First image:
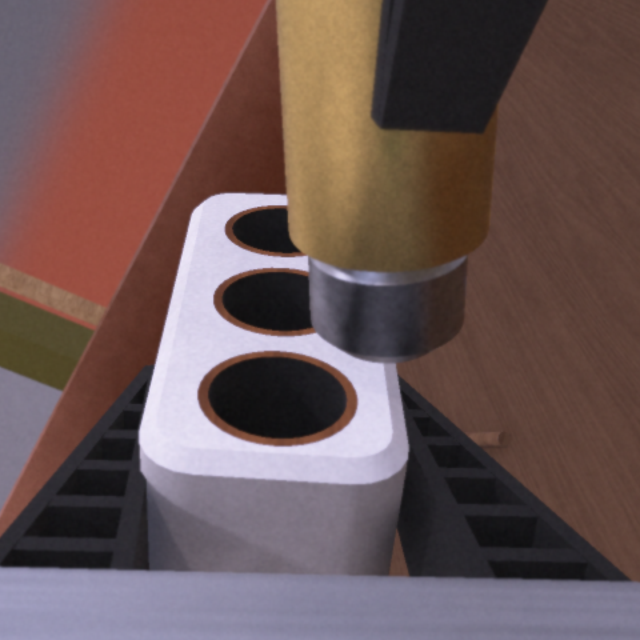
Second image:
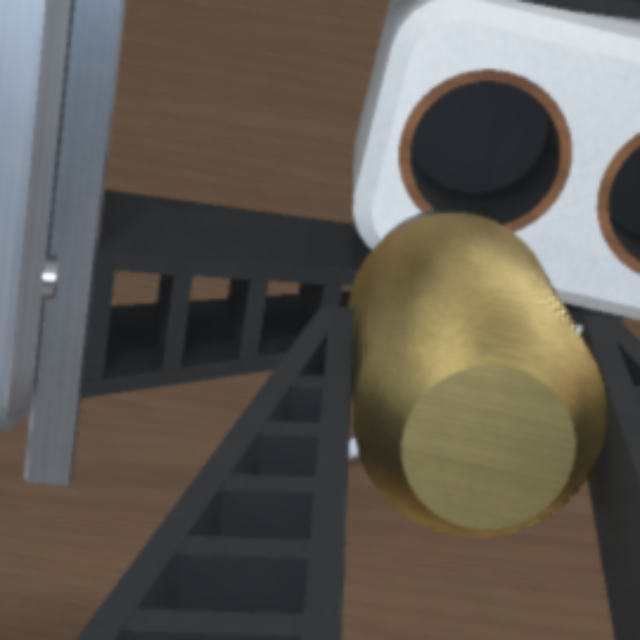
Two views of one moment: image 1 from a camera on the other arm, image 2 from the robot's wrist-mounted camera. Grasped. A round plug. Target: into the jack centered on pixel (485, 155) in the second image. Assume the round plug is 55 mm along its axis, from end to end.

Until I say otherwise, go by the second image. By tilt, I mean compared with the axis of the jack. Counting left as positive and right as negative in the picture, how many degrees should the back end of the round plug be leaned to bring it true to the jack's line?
2°

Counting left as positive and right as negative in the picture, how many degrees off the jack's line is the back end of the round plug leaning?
-2°

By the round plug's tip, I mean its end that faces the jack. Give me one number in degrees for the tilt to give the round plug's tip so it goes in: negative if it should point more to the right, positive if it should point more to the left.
-2°

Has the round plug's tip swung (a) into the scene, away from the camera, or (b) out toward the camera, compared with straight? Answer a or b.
a

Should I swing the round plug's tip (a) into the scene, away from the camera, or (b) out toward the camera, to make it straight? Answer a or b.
b

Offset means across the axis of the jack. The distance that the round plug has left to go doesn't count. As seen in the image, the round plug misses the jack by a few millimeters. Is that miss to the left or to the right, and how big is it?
To the left, 7.7 mm

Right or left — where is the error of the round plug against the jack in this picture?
Left

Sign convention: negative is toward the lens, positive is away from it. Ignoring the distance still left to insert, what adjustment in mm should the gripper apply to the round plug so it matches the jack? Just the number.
-9.8

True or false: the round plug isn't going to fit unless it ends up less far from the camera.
True

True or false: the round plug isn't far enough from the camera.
False
